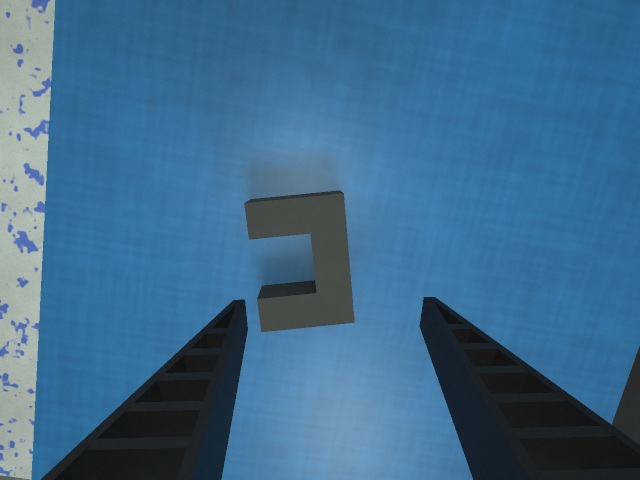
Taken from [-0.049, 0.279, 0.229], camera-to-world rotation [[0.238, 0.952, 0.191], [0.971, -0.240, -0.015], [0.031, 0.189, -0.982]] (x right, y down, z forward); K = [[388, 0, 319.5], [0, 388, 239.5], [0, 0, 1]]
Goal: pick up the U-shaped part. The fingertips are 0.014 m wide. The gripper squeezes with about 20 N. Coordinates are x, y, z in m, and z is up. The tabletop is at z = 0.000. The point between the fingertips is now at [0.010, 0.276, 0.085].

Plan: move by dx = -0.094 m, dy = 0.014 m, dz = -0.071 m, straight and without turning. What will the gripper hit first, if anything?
Nothing
